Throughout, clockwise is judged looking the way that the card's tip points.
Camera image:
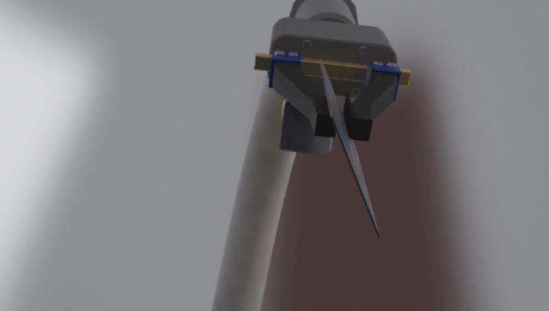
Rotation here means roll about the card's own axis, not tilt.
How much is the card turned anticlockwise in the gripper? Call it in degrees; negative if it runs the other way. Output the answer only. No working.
-28
